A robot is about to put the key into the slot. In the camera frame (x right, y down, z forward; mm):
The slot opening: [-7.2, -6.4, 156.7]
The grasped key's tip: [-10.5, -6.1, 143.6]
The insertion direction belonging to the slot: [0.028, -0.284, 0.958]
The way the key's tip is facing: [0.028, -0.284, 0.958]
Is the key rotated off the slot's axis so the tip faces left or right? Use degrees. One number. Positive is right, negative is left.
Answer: 0.0
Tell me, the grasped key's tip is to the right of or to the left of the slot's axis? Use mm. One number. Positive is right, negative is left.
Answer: -3
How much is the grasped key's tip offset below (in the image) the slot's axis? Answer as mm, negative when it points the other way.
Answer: -4
